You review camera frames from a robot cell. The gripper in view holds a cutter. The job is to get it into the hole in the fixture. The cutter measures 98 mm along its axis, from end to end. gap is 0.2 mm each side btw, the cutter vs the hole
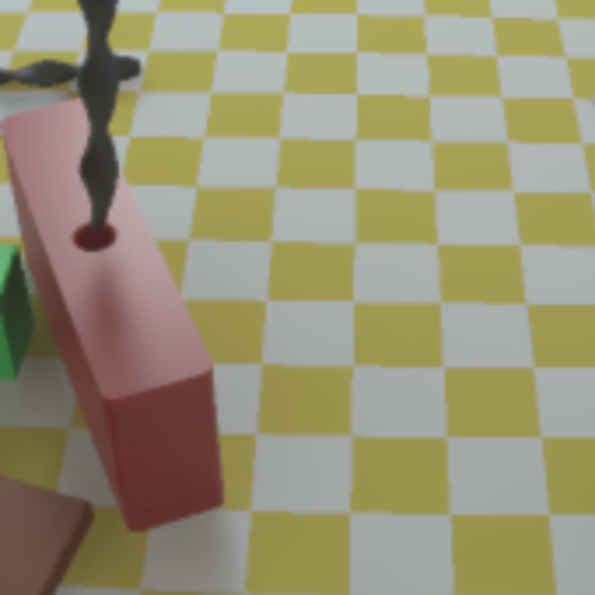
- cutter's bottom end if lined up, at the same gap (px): [90, 210]
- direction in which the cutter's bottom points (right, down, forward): [-0.09, 0.80, 0.59]
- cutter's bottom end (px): [99, 216]
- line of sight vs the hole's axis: 48.3°
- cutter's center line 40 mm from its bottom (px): [97, 56]
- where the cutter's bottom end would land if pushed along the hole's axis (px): [103, 243]
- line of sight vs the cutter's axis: 52.1°
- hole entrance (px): [94, 236]
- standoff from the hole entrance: 8 mm

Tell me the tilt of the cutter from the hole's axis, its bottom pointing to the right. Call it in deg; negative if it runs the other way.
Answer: -5.6

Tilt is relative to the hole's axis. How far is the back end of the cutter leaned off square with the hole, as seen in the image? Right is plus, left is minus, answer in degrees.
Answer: 5.6°
